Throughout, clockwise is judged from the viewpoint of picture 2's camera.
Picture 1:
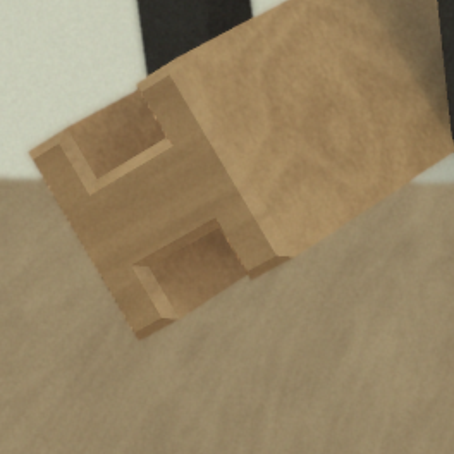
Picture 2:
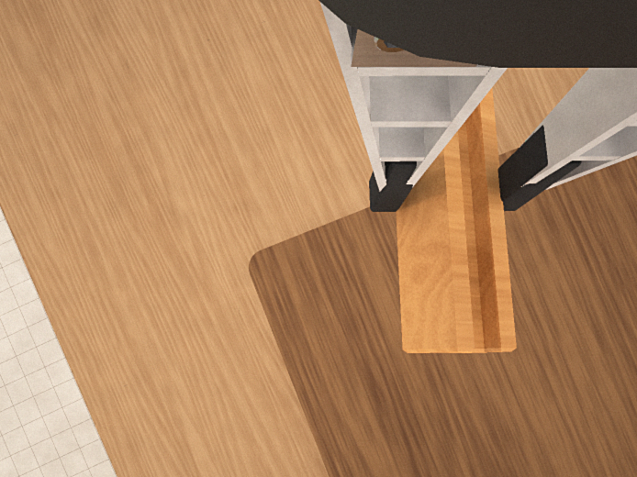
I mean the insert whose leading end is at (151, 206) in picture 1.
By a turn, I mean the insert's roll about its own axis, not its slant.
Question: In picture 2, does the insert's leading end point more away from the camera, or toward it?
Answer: Away
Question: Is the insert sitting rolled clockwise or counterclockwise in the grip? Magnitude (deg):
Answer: Clockwise, 28.1°
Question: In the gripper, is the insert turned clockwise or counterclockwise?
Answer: Clockwise
